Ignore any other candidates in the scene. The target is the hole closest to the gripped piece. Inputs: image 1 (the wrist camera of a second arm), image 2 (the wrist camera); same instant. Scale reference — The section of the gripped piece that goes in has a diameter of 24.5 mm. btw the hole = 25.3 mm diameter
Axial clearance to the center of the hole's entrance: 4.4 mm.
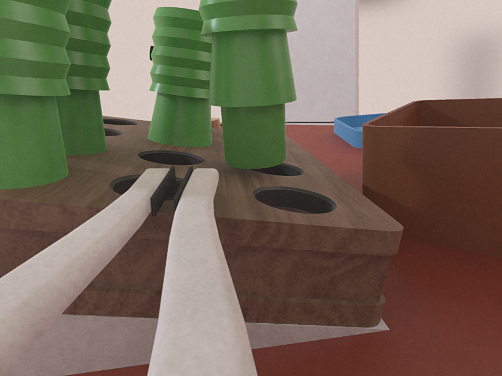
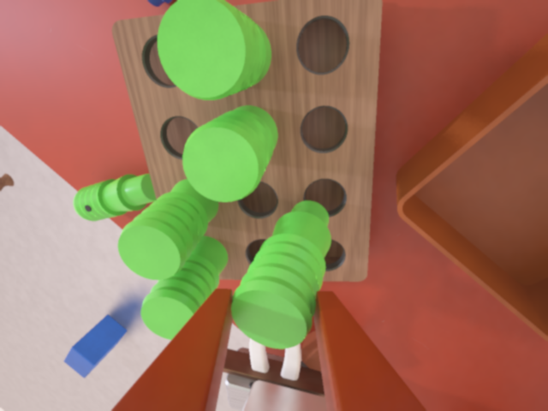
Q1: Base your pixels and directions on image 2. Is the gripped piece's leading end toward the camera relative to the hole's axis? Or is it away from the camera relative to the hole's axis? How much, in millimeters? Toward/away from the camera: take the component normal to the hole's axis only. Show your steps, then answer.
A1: Image 2: leading end at [310, 217], hole at [324, 198]
Image 1: leading end at [255, 160], hole at [273, 167]
Let g be the gap along the axis, d the offset away from image 2's camera, and s the offset to the right in image 2
s ≈ -9.4 mm
In image 2 it looks 11.1 mm out along the axis: 0.4 g + 0.91 d + 0.05 s = 11.1
In image 1 it looks 1.7 mm out along the axis: 0.98 g - 0.21 d + 0.04 s = 1.7
Solving: g = 4.4 mm, d = 10.8 mm
So: away, 10.8 mm
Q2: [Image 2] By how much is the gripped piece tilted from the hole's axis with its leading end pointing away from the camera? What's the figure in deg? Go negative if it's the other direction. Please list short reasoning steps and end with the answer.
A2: Leading end at [310, 217]
50 mm back along its center line: [290, 265]
If it were straight, that would be at [308, 263]
The difference has a component of 3.7 px away from the camera
At about 1.66 px/mm, that's 3.7 / 1.66 = 2.2 mm
Its rear end leans asin(2.2 / 50) = 3° that way, so its leading end points toward the camera
So: -3
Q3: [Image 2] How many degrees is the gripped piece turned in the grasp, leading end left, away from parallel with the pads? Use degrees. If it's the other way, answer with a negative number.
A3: -16
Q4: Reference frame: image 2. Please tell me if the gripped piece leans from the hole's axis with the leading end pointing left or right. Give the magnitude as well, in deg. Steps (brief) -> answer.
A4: Leading end at [310, 217]
50 mm back along its center line: [290, 265]
If it were straight, that would be at [308, 263]
The difference has a component of 18.2 px left
At about 2.02 px/mm, that's 18.2 / 2.02 = 9.0 mm
Its rear end leans asin(9.0 / 50) = 10° that way, so its leading end points right
So: right, 10°
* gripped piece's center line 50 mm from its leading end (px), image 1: [248, 25]
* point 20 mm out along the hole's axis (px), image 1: [279, 121]
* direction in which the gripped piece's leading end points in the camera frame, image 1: [0.05, 0.95, 0.32]
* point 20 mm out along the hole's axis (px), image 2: [325, 212]
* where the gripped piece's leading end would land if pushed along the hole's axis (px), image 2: [310, 213]
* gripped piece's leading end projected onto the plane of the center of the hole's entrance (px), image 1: [254, 171]
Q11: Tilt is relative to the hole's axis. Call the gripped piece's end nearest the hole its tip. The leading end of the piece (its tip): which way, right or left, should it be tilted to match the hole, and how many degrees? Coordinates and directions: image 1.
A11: Left, 10°
